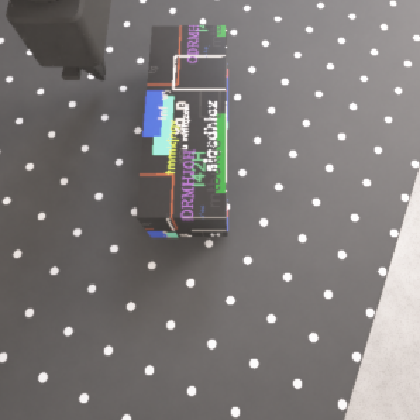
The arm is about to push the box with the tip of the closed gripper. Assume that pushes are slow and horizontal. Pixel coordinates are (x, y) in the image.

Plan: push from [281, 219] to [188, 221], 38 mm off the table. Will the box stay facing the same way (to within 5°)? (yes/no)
no
